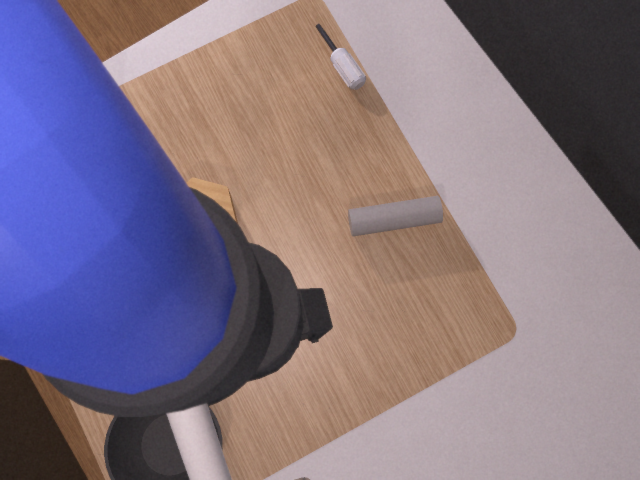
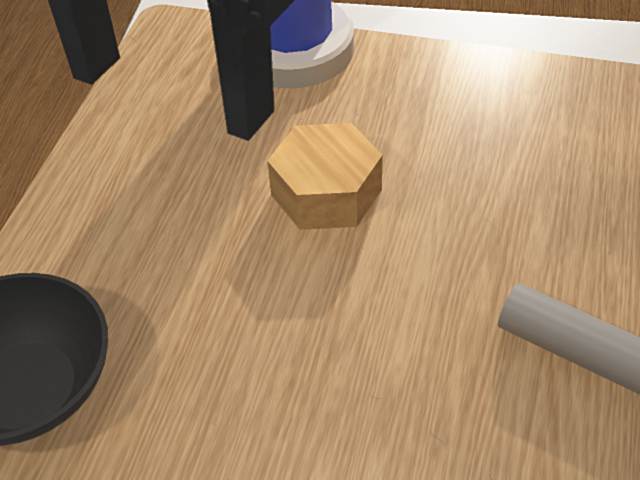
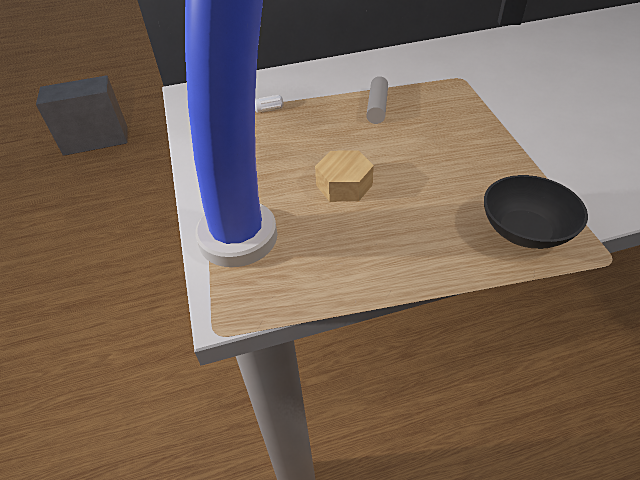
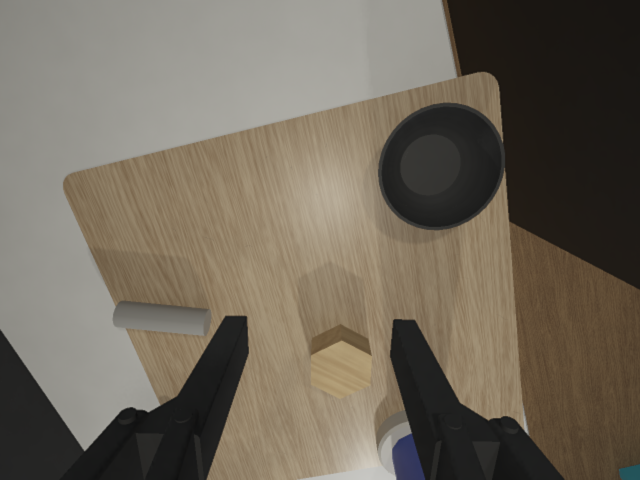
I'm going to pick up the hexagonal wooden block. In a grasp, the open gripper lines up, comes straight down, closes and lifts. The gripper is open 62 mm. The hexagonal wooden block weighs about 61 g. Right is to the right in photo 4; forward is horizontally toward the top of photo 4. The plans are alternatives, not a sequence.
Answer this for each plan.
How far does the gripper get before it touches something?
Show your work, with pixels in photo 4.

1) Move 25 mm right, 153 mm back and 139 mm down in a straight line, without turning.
Path of the gripper's tip: (319, 336) to (348, 396)
Height above the table: 204 mm to 65 mm
Nothing is in the way.
Answer: All the way

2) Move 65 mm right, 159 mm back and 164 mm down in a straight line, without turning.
Path of the gripper's tip: (319, 336) to (386, 382)
Height above the table: 204 mm to 40 mm
Nothing is in the way.
Answer: All the way
